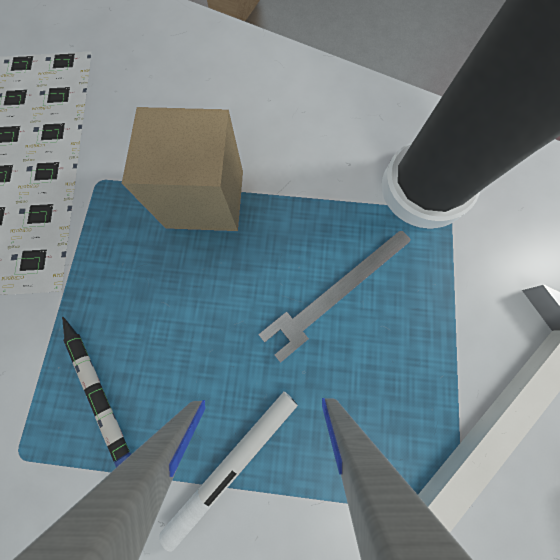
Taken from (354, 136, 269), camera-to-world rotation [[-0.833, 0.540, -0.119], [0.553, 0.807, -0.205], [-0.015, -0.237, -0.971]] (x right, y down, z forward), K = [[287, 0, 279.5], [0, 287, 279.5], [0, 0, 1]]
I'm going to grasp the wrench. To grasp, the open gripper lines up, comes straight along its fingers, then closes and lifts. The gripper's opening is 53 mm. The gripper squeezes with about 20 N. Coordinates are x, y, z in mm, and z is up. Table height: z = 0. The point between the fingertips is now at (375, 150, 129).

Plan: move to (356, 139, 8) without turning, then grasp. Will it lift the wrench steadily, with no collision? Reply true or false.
false

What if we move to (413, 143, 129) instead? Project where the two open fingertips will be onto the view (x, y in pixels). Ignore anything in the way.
(123, 440) and (242, 438)

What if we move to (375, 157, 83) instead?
(231, 400) and (318, 398)

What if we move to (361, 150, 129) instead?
(232, 386) and (347, 383)

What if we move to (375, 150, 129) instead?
(205, 404) and (321, 402)

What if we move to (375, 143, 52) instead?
(228, 375) and (302, 374)

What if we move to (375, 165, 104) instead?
(231, 420) and (332, 418)

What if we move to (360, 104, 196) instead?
(99, 259) and (298, 254)
